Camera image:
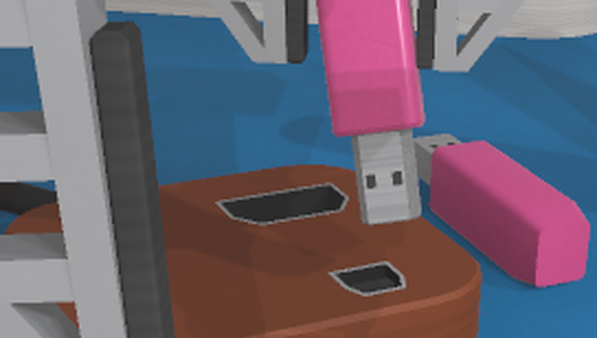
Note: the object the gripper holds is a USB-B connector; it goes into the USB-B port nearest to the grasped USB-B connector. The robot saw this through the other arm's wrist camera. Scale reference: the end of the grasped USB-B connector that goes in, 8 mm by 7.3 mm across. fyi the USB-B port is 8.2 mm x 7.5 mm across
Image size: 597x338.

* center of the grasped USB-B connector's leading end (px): (391, 220)
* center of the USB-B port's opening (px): (371, 279)
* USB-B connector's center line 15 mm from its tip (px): (377, 108)
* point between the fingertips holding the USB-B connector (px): (361, 61)
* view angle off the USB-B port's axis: 64.1°
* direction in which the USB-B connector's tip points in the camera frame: [0.12, 0.97, 0.23]
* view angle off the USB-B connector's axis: 85.4°
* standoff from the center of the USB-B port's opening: 10 mm
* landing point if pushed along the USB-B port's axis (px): (389, 285)
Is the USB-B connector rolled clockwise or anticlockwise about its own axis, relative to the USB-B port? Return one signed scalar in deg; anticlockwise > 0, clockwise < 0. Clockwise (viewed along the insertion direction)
-31.0
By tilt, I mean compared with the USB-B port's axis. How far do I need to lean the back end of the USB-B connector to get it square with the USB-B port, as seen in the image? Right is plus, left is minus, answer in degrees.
8.5°
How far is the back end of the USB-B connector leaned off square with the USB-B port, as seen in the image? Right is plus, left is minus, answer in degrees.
-8.5°
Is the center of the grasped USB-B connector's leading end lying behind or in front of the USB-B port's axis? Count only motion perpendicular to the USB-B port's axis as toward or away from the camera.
in front
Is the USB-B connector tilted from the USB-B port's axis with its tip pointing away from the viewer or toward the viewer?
toward
